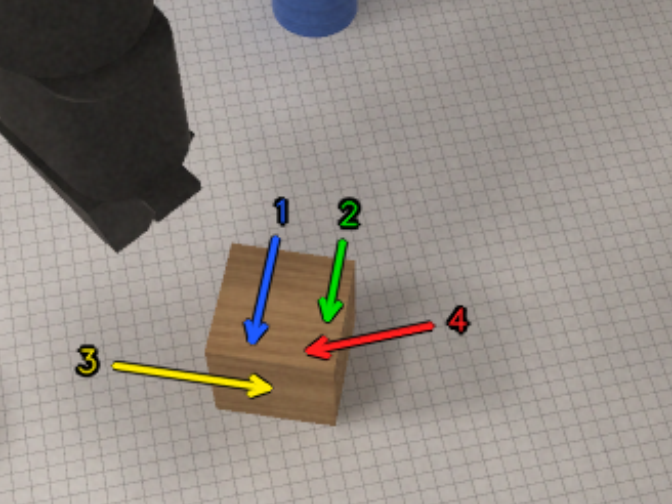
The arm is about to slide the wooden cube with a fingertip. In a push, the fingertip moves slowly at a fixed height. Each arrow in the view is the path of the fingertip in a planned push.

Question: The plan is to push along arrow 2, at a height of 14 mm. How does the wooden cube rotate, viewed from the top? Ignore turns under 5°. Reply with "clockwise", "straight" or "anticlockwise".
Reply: clockwise
